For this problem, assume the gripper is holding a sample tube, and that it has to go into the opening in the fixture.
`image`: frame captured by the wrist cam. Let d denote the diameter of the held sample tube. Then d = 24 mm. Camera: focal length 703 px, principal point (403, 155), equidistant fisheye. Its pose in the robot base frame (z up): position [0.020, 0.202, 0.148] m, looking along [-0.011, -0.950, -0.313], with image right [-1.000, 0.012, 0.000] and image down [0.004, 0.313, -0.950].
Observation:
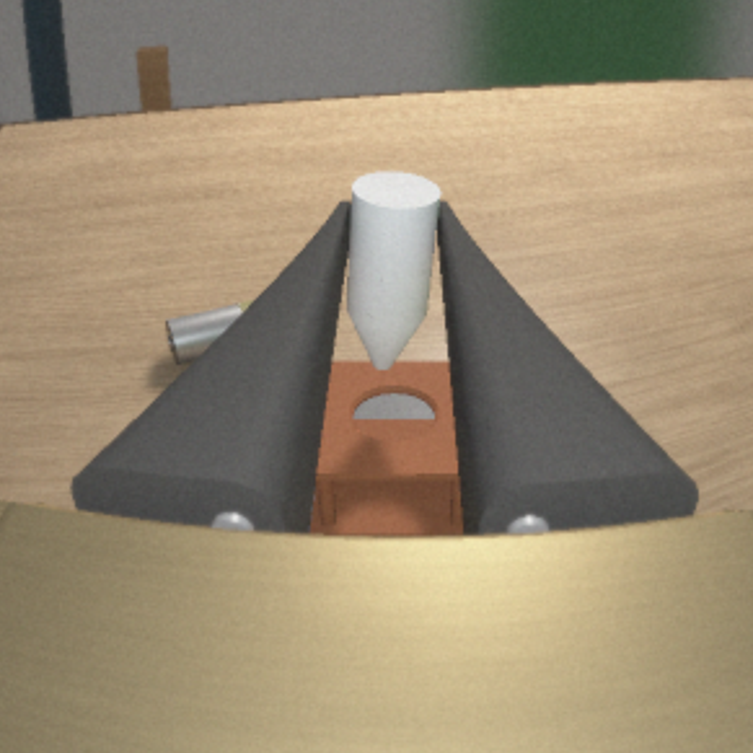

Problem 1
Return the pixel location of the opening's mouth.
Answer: (393, 412)
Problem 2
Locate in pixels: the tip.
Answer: (382, 364)
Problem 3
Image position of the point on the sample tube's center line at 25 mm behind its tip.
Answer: (387, 297)
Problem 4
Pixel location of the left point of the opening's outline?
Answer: (353, 412)
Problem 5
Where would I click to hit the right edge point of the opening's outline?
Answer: (434, 411)
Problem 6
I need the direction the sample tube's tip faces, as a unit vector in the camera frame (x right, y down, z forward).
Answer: [-0.08, 0.93, 0.36]
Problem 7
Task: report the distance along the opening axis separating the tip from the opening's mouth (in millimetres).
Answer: 15.9
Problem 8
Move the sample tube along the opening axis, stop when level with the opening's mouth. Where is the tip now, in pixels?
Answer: (383, 403)
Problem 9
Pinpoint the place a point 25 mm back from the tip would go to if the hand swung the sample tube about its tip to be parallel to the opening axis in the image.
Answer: (381, 294)
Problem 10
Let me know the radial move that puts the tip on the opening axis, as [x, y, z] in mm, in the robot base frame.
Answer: [-3.5, 4.3, 0.0]
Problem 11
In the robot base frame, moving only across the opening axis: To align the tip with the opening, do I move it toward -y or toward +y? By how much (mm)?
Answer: 4.3 mm +y
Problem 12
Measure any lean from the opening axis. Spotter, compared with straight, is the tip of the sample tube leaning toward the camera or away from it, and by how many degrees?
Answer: Away from the camera, 3°
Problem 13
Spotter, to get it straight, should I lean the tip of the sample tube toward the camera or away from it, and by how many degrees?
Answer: Toward the camera, 3°
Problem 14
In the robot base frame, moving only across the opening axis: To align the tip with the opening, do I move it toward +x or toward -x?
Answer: -x
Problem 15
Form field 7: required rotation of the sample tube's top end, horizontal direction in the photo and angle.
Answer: Left, 4°
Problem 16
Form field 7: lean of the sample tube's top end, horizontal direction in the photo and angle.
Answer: Right, 4°
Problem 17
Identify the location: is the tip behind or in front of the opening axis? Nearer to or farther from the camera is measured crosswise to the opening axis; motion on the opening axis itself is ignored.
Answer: Behind
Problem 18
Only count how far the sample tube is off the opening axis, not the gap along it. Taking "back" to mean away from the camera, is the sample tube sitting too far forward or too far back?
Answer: too far back
